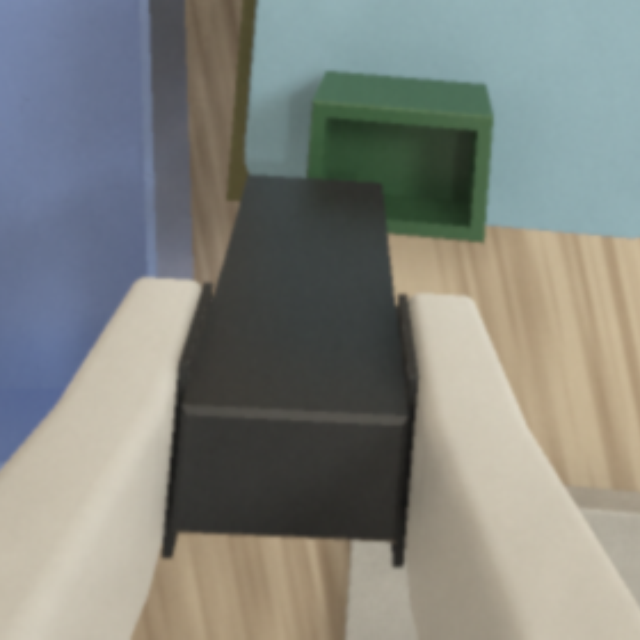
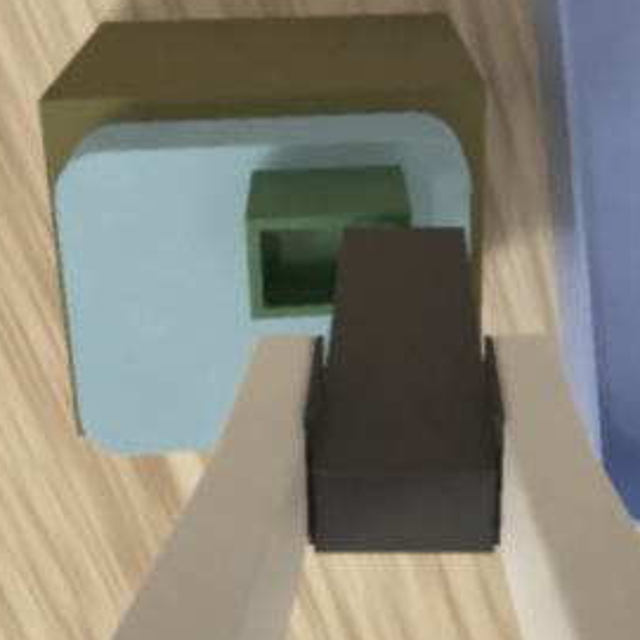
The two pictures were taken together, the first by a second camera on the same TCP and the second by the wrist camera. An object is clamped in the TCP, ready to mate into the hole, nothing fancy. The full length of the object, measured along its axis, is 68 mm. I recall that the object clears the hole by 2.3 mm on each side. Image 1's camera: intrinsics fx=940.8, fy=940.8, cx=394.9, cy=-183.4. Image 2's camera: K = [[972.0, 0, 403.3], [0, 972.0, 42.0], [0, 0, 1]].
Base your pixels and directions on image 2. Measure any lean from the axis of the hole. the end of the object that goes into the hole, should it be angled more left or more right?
left
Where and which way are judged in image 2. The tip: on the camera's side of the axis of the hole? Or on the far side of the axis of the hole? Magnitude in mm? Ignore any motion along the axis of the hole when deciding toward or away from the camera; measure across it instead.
4.8 mm to the camera's side
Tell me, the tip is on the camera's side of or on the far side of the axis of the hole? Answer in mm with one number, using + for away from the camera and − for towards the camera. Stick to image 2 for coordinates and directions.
-4.8
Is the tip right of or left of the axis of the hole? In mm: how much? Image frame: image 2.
14.7 mm right
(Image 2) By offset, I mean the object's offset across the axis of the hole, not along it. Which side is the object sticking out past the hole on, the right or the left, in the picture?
right
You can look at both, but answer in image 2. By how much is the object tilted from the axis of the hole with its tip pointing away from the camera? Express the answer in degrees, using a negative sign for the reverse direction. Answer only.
+1
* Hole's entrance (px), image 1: (397, 172)
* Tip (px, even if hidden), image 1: (312, 214)
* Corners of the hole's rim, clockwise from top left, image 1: (325, 117), (477, 130), (470, 227), (318, 213)
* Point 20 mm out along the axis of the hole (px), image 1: (393, 214)
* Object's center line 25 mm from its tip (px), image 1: (306, 281)
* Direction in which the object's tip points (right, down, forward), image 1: [-0.05, 0.03, 1.00]
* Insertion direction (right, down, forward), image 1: [0.04, 0.03, 1.00]
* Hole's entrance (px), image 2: (330, 266)
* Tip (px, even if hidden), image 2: (404, 255)
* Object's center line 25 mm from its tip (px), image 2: (404, 326)
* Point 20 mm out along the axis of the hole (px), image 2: (332, 321)
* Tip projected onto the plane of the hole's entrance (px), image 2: (400, 236)
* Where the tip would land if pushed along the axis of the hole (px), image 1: (317, 198)
